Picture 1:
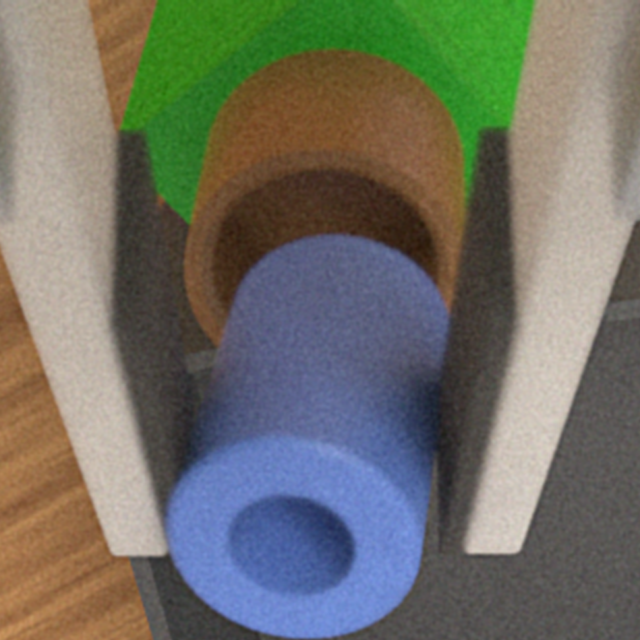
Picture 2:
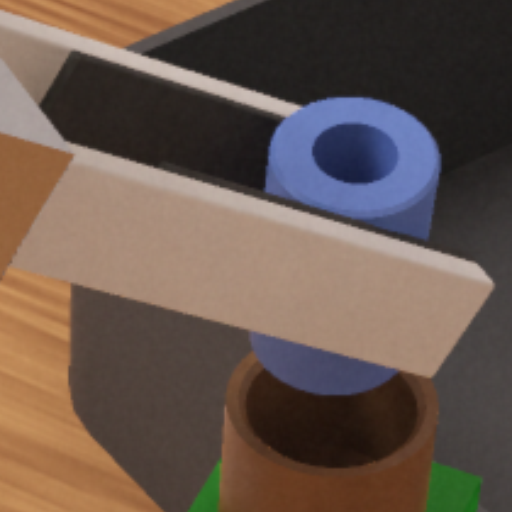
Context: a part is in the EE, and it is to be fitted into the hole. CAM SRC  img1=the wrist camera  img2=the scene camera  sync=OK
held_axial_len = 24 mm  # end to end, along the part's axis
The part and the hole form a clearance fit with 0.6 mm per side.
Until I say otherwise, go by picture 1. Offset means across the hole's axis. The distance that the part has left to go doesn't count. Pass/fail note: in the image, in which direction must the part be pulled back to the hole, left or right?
Left

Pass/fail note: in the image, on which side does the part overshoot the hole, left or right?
Right
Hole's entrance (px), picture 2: (332, 401)
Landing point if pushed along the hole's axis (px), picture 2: (324, 392)
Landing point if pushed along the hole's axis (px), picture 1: (345, 276)
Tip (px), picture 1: (340, 332)

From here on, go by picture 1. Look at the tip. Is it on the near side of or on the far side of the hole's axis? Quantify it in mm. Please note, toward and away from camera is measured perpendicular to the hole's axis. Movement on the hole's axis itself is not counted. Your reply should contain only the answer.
Near side, 0.1 mm
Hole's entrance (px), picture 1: (324, 276)
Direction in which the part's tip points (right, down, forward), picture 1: [0.14, -0.60, 0.79]
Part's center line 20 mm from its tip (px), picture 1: (300, 506)
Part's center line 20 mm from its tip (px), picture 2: (350, 184)
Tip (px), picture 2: (329, 335)

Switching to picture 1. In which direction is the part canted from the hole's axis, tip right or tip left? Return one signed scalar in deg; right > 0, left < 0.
5

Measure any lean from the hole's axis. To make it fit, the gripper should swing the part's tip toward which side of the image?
Left
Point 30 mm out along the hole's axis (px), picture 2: (355, 160)

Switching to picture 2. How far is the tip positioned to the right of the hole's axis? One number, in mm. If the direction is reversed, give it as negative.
-0.8
